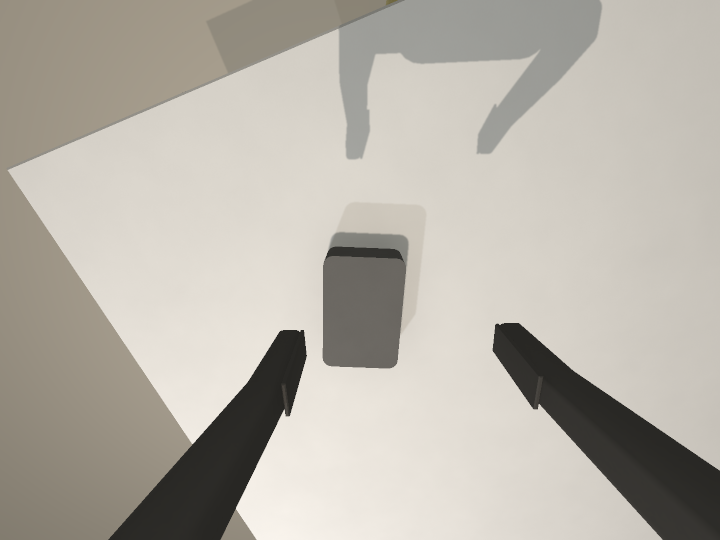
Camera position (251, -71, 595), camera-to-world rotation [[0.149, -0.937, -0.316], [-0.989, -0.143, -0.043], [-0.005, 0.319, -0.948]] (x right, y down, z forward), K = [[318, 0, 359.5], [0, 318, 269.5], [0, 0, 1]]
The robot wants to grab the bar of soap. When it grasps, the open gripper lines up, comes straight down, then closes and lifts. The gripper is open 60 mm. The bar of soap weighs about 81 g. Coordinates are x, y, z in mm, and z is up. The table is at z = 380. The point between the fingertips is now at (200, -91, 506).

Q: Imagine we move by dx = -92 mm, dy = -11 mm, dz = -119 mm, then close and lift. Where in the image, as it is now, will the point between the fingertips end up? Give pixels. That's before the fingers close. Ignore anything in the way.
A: (372, 364)

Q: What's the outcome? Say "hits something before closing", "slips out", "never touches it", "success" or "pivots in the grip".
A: never touches it

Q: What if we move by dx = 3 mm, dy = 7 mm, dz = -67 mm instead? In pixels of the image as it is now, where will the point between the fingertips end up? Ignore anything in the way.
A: (372, 263)

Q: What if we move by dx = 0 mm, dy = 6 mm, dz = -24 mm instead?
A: (376, 306)

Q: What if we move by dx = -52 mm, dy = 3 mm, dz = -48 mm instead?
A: (364, 378)

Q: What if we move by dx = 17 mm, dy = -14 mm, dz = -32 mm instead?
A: (431, 265)
